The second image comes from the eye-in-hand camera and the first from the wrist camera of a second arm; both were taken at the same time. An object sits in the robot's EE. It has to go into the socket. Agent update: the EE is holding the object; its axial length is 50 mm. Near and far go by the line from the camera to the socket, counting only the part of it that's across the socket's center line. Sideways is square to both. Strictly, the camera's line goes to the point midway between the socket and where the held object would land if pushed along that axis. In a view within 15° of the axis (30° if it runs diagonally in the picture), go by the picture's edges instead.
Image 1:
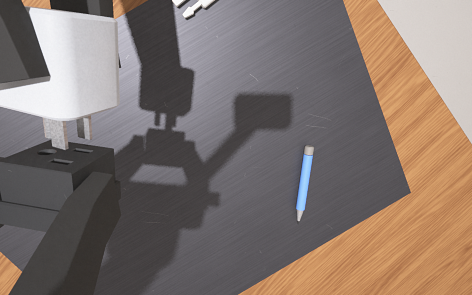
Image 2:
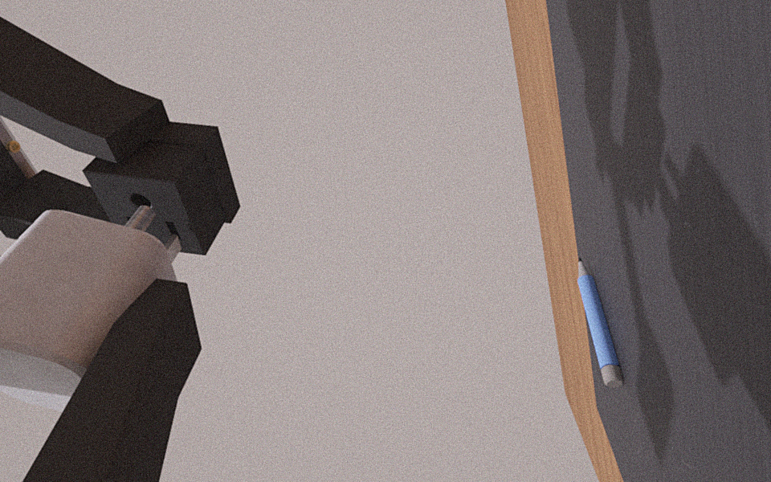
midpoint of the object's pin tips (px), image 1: x=63, y=140
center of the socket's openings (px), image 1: x=60, y=154
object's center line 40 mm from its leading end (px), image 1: x=52, y=38
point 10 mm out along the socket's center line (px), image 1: x=57, y=130
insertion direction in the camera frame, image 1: [-0.10, 0.94, 0.34]
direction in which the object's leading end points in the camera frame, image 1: [-0.13, 0.92, 0.38]
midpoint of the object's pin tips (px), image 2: x=153, y=224
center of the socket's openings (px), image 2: x=147, y=216
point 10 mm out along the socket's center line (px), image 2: x=129, y=240
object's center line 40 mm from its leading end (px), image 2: x=64, y=345
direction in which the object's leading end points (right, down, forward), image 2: [0.19, -0.73, 0.65]
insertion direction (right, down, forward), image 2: [0.16, -0.71, 0.68]
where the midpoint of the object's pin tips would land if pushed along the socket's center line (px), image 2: x=160, y=214
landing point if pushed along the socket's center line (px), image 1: x=64, y=149
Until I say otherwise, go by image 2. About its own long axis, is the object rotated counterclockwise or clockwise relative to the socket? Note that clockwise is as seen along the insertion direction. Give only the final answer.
clockwise
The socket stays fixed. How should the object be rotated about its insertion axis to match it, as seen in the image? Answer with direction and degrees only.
counterclockwise 9 degrees
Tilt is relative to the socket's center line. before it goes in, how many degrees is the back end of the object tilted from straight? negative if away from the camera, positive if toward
-3°
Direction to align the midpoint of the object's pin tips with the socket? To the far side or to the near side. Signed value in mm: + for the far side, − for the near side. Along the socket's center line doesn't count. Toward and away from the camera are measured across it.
4.3
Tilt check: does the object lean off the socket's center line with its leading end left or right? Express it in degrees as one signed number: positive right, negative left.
0
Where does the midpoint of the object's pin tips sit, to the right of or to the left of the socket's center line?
right
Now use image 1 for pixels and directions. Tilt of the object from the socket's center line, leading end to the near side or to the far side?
far side
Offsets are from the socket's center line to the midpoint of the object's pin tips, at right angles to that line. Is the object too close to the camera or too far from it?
Too far
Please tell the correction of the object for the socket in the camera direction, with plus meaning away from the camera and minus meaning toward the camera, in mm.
-4.7 mm
